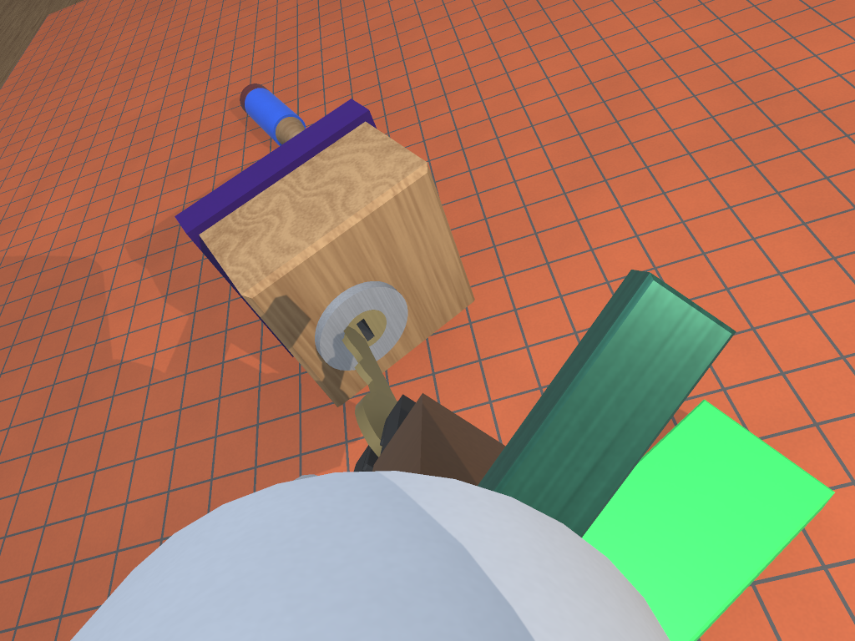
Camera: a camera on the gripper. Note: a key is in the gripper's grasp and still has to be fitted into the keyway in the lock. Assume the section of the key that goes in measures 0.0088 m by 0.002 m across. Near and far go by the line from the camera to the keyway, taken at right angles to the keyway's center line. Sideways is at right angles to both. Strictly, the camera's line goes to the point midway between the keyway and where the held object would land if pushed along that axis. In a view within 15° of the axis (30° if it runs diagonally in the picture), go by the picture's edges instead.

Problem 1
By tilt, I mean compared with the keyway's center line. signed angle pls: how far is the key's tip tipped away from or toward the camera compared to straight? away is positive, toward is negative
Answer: +6°
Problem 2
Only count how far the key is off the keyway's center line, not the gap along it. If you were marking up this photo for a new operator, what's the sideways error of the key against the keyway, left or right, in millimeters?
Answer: Left, 3.7 mm
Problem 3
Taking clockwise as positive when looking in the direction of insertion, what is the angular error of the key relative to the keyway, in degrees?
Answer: -25°
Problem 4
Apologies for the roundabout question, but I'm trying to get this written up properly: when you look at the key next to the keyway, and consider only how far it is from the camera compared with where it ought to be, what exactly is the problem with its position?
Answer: It's too close to the camera
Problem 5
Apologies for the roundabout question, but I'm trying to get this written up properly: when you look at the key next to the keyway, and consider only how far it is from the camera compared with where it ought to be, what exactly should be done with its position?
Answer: Move it farther from the camera
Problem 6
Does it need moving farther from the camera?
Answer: Yes.
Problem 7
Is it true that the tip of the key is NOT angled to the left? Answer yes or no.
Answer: yes
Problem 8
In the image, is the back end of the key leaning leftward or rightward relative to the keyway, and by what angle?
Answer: Leftward, 10°
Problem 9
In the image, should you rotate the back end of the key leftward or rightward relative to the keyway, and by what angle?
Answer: Rightward, 10°
